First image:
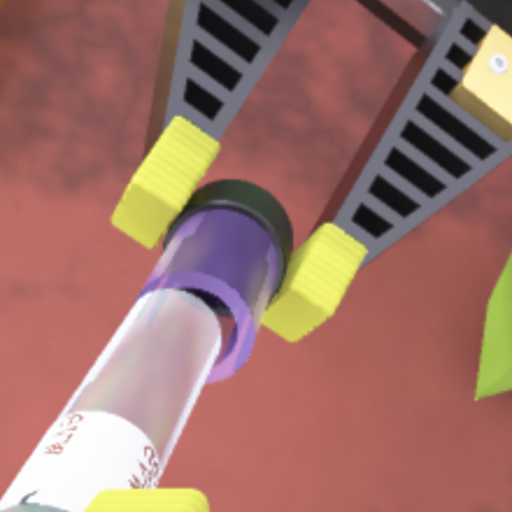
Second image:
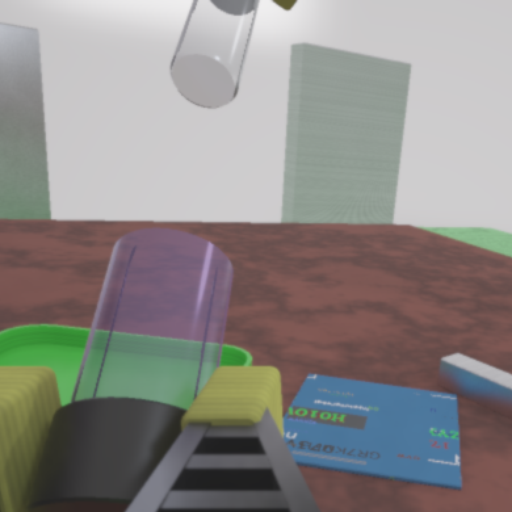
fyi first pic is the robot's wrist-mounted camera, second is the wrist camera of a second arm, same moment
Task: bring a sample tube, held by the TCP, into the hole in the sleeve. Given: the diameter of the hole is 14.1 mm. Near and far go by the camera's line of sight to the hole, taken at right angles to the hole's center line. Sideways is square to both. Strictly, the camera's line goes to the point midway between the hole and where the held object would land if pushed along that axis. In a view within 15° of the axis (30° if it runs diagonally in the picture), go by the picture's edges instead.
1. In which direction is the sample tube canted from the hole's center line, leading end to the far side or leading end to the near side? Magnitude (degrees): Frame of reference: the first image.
Near side, 2°
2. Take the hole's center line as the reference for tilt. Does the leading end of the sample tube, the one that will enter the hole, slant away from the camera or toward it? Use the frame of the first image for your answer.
toward
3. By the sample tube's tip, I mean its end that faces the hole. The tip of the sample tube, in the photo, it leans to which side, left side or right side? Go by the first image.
right
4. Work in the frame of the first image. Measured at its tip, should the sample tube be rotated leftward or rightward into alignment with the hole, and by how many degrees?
Leftward, 2°
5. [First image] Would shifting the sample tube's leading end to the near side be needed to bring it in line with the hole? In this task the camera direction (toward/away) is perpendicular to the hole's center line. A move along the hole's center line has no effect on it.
No
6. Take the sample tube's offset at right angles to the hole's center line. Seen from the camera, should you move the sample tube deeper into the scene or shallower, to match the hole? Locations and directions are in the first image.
Deeper
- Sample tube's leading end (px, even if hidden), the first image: (177,328)
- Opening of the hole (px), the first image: (192,329)
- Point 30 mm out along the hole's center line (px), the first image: (148,426)
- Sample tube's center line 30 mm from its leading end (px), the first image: (103,458)
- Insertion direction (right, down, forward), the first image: [0.03, -0.50, 0.86]
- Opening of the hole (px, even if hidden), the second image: (174,265)
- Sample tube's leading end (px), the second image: (203,82)
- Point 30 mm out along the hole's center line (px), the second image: (201,140)
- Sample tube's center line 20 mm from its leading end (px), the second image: (222,17)
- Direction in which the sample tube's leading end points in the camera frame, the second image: [-0.03, 0.85, -0.53]
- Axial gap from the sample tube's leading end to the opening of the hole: 28.9 mm
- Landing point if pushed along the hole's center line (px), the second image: (174,209)
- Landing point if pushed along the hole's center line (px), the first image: (217,246)
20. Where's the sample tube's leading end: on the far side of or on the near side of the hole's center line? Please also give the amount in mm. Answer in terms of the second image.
Near side, 14.3 mm
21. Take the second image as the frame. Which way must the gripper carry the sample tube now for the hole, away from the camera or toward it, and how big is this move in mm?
Away from the camera, 14.3 mm.
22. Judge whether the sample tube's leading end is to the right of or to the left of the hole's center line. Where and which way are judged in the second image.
Left
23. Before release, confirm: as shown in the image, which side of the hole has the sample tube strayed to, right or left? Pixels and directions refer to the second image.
Left
